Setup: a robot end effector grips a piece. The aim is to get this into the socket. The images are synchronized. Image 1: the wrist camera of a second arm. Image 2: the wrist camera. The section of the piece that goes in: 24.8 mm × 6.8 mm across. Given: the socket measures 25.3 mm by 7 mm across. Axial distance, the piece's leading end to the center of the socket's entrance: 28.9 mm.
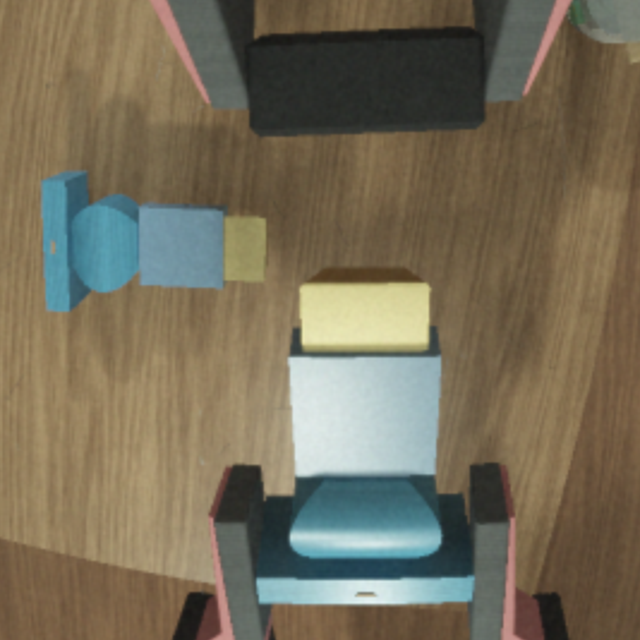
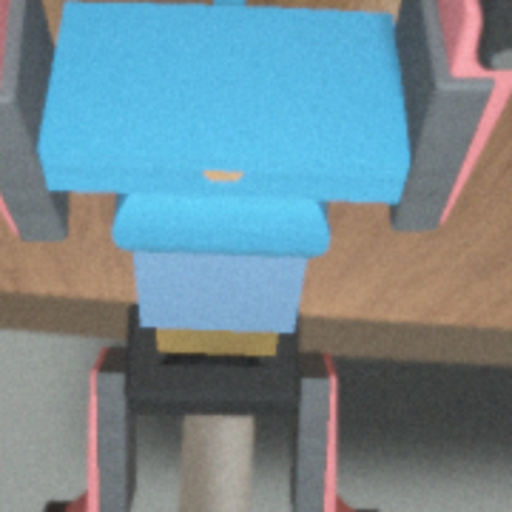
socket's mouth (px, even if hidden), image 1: (370, 122)
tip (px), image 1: (364, 275)
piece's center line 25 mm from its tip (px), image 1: (365, 378)
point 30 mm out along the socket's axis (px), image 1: (376, 267)
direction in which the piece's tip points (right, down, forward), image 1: [-0.01, -0.95, -0.32]
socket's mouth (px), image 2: (210, 350)
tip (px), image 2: (216, 340)
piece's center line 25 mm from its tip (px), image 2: (219, 282)
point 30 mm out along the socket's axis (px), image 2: (206, 307)
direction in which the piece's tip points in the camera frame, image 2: [-0.01, 0.55, 0.84]
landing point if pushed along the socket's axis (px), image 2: (219, 378)
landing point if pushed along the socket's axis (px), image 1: (358, 129)
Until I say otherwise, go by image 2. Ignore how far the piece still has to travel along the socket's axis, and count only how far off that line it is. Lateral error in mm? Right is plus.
2 mm
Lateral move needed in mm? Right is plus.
-2 mm
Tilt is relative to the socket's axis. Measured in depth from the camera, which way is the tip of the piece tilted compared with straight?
Toward the camera
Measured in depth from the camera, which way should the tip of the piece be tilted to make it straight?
Away from the camera
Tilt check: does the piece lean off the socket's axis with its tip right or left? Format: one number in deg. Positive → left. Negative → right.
3
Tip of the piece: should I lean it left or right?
Right.
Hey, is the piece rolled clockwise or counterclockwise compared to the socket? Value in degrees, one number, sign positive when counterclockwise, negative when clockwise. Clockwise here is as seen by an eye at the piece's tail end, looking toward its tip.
-1
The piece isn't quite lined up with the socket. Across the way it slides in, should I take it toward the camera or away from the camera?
away
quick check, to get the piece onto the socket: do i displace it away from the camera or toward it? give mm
away from the camera, 7 mm
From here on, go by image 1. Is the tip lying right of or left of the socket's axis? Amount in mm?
2 mm left
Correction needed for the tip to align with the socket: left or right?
right
